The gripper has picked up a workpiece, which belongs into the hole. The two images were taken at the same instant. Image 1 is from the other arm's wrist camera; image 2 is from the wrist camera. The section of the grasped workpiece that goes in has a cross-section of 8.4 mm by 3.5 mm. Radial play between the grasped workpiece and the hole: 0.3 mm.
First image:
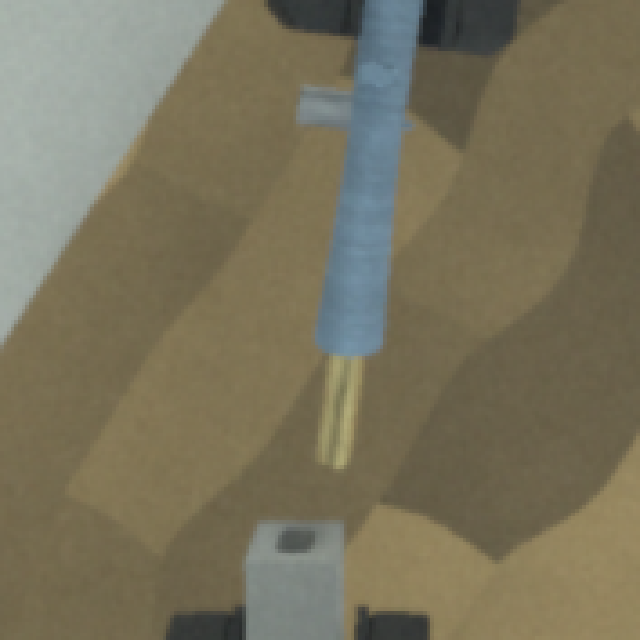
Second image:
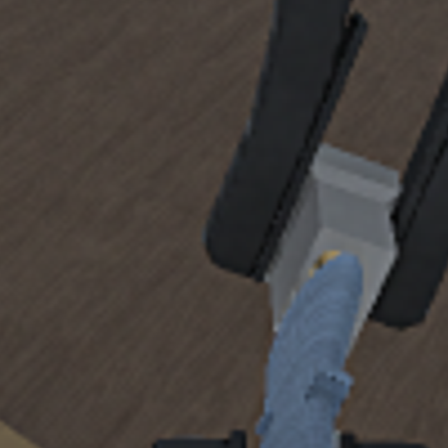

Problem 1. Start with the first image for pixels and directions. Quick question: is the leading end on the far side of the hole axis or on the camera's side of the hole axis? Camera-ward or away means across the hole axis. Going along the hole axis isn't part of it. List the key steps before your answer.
The first image: leading end at (333, 456), hole at (295, 540)
The second image: leading end at (322, 282), hole at (335, 291)
Let g be the gap along the axis, d the offset away from the first image's camera, and s the offset to the right in the first image
s ≈ 4.1 mm
In the first image it looks 8.6 mm out along the axis: 0.95 g + 0.3 d = 8.6
In the second image it looks -1.3 mm out along the axis: 0.46 g + 0.8 d - 0.39 s = -1.3
Solving: g = 10.9 mm, d = -5.9 mm
So: camera's side
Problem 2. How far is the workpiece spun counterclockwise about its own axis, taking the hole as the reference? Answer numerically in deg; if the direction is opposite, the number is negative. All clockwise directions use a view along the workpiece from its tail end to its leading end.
-1
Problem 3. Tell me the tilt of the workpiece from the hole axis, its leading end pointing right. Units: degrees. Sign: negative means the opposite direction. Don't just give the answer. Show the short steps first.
Leading end at (333, 456)
30 mm back along its center line: (370, 172)
If it were straight, that would be at (330, 170)
The difference has a component of 39.3 px right
At about 9.77 px/mm, that's 39.3 / 9.77 = 4.0 mm
Its tail end leans asin(4.0 / 30) = 8° that way, so its leading end points left
So: -8
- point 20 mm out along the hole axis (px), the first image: (293, 360)
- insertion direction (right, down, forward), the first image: [0.00, 0.99, 0.16]
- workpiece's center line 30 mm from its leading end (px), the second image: (300, 408)
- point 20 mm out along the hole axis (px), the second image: (346, 375)
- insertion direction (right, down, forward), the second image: [-0.11, -0.35, 0.93]
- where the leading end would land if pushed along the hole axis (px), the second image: (317, 240)
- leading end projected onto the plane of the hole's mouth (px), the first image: (334, 556)
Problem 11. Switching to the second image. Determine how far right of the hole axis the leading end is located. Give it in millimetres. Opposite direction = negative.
-1.3
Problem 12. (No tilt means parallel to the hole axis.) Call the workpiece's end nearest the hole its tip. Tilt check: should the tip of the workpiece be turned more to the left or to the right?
left
